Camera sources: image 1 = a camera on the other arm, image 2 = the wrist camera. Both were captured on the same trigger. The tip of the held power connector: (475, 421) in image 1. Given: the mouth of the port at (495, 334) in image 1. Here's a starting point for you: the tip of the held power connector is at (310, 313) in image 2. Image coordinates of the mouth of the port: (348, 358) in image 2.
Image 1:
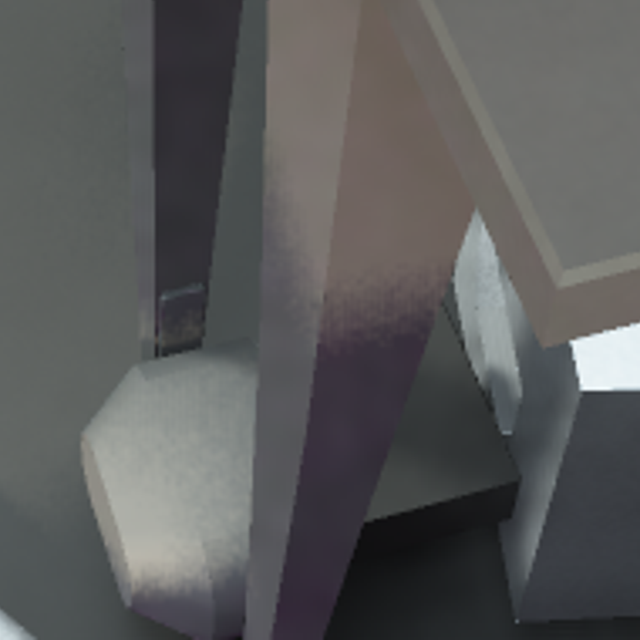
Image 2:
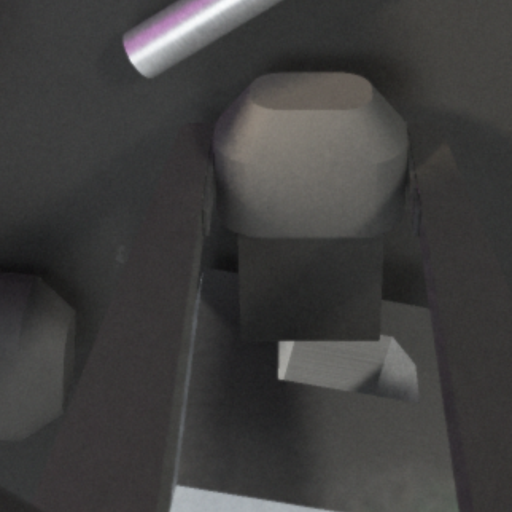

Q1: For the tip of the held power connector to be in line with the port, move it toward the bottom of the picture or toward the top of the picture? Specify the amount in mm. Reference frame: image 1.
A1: up, 7.6 mm
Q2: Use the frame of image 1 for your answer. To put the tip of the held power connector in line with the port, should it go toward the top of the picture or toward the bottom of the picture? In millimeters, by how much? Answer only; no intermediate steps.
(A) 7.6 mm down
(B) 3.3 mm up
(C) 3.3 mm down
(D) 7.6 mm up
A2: D
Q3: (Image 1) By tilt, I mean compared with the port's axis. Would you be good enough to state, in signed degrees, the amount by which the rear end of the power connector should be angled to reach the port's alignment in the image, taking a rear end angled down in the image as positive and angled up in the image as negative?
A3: -11°
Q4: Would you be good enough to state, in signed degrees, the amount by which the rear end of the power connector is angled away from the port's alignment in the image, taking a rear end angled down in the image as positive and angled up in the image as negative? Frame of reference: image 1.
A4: +11°
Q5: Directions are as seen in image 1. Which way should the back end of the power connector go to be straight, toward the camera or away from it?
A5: Away from the camera, by 6°.
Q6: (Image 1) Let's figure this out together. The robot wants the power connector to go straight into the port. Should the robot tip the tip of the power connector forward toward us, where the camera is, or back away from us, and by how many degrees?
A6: Forward toward us, 6 degrees.
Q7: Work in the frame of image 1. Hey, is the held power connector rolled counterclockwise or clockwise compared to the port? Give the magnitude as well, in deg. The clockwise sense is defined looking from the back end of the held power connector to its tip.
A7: 0°
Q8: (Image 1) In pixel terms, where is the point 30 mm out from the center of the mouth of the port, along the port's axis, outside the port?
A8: (168, 349)
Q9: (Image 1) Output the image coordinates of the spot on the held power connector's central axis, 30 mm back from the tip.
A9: (161, 504)
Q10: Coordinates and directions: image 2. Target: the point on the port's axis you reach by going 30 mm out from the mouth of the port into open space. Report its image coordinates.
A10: (404, 177)
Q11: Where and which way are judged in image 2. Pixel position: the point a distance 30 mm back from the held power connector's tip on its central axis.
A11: (310, 126)
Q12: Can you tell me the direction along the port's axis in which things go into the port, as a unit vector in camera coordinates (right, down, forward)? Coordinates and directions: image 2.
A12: [-0.22, 0.89, 0.41]
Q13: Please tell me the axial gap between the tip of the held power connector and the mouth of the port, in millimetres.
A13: 2.2 mm
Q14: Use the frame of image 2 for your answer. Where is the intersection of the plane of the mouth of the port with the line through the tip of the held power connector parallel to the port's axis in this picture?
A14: (306, 325)
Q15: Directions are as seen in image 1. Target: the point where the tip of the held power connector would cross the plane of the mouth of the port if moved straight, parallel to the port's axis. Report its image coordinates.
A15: (498, 420)
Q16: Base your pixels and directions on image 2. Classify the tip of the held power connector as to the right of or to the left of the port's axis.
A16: left
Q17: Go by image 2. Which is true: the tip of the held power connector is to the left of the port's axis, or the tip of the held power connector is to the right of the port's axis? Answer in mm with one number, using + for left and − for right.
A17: 6.8
